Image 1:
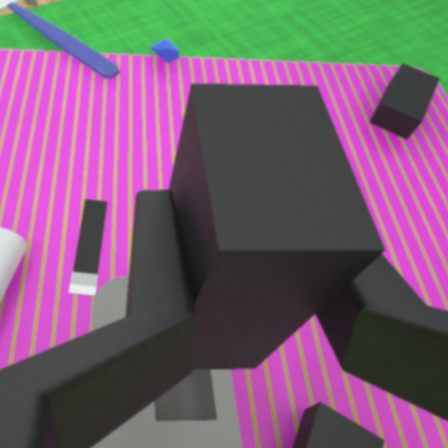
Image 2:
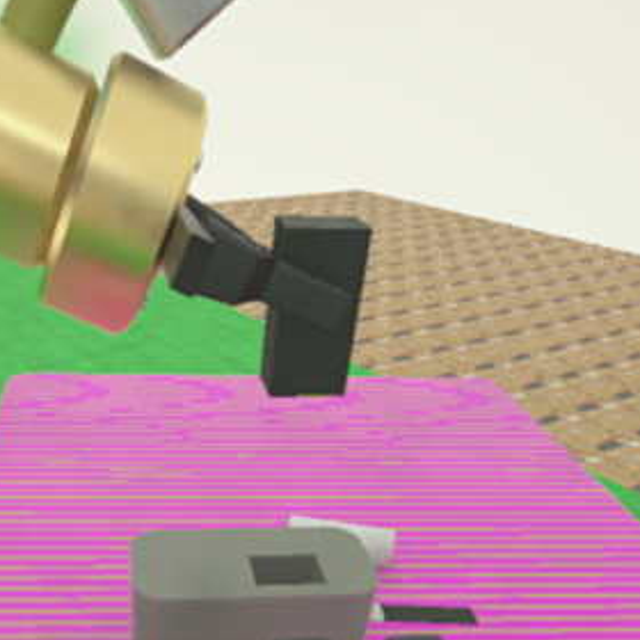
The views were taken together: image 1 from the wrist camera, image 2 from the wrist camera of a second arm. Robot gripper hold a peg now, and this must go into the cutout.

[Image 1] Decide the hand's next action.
Shift the peg 6.1 mm right and 2.1 mm up in the image. Then push it straight in.
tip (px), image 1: (201, 305)
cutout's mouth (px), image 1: (182, 374)
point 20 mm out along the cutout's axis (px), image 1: (192, 357)
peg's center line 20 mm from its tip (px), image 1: (223, 260)
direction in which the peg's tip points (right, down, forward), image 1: [-0.04, 0.61, 0.79]
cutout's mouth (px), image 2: (286, 569)
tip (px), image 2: (301, 386)
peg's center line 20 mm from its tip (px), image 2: (309, 321)
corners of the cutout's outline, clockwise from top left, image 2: (247, 555), (315, 554), (327, 583), (256, 585)
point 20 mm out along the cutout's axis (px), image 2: (293, 522)
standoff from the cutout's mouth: 66.0 mm
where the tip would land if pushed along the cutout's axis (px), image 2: (278, 560)
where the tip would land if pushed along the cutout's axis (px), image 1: (163, 381)
